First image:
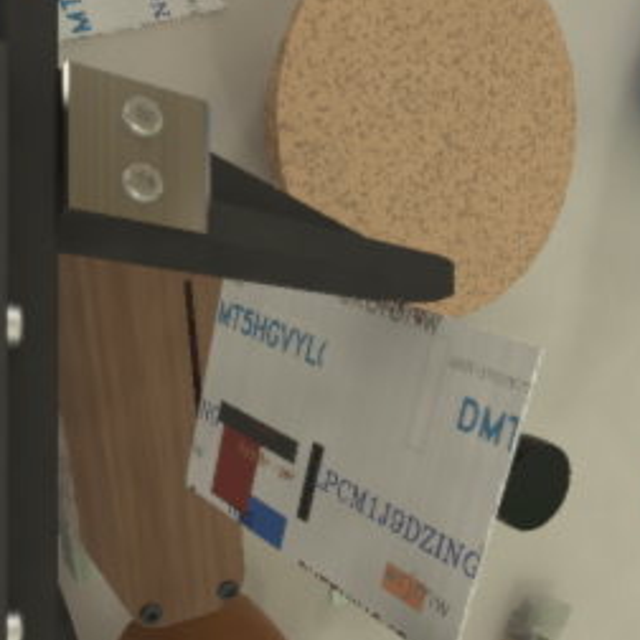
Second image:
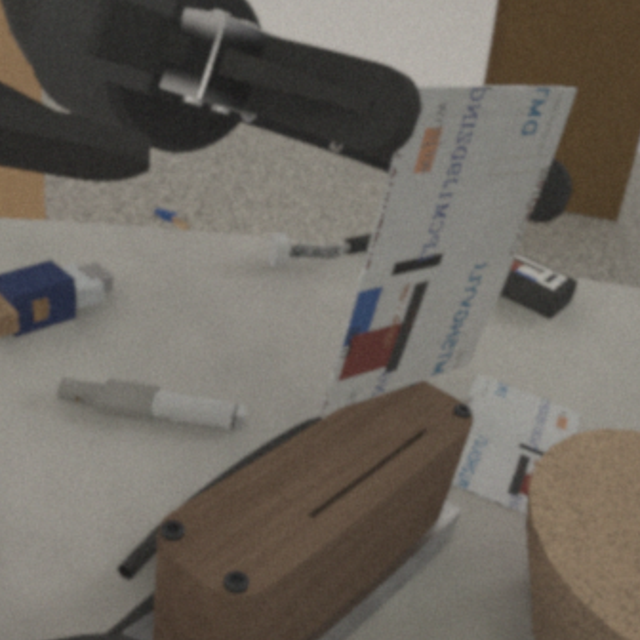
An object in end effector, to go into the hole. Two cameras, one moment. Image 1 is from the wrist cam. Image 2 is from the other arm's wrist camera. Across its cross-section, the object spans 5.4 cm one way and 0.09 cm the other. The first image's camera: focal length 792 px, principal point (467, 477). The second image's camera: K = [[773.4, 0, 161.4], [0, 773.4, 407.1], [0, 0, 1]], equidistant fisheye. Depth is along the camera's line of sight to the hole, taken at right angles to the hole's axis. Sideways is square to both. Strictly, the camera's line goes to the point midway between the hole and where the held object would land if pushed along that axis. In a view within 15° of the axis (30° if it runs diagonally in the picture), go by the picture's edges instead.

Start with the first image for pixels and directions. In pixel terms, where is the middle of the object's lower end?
(207, 369)
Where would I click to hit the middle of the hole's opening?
(197, 393)
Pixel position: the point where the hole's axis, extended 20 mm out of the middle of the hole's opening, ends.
(230, 415)
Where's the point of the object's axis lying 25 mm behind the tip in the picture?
(272, 402)
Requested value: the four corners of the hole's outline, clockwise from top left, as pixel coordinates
(183, 283), (191, 282), (210, 492), (203, 494)
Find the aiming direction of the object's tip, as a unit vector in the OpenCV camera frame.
[-0.72, -0.35, 0.60]
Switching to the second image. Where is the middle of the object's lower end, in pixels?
(399, 387)
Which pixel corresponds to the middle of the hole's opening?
(373, 469)
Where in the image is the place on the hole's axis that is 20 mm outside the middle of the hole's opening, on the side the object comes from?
(389, 410)
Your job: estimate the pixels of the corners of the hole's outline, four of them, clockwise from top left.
(308, 513), (423, 428), (428, 431), (314, 517)
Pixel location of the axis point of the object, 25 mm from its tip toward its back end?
(427, 313)
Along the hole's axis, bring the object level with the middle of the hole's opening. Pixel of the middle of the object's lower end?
(384, 444)
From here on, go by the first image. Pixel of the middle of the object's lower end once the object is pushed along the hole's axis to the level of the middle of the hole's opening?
(175, 350)
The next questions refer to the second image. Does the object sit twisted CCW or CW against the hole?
It sits twisted 15° CW.
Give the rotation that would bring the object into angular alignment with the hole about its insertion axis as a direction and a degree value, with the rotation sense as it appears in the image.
anticlockwise 15 deg
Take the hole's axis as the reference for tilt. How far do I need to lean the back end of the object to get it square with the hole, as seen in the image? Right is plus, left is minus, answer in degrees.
-5°
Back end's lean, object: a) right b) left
a
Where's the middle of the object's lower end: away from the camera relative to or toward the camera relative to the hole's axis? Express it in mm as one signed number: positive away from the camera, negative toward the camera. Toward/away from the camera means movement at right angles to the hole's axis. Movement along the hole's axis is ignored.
12.1
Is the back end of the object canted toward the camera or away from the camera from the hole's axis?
toward
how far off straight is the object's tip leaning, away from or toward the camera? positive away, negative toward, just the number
+6°
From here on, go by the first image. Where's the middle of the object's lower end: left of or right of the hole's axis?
left
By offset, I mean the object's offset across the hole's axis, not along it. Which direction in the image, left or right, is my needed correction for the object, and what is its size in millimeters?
Right, 3.7 mm
